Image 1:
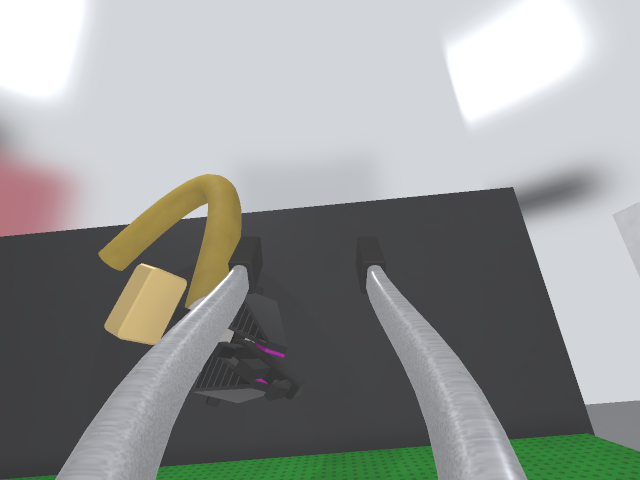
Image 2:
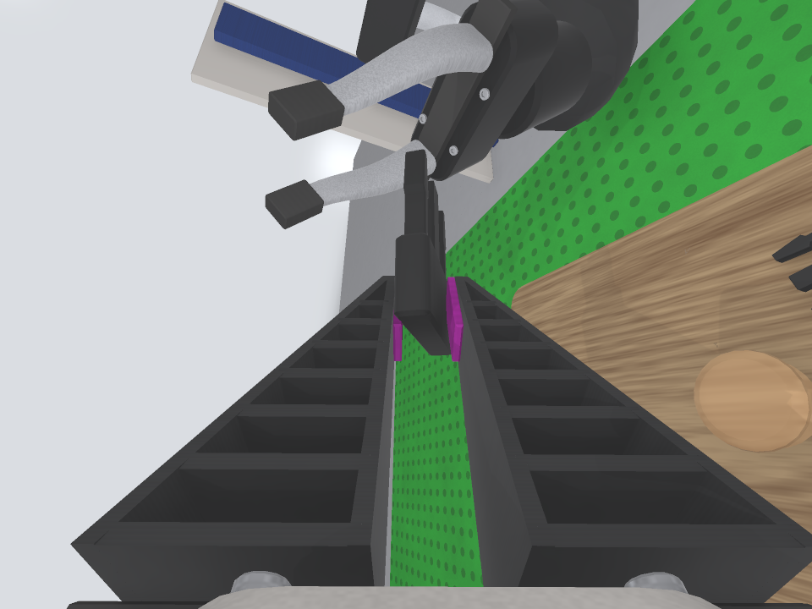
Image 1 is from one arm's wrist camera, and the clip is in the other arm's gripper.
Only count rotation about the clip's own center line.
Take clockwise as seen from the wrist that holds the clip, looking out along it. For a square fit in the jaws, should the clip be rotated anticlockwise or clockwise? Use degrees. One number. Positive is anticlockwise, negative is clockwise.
-14.3

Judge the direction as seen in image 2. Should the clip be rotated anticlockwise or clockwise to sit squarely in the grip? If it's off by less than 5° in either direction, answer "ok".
clockwise

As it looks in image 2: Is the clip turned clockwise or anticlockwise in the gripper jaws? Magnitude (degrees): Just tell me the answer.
anticlockwise, 14.3°
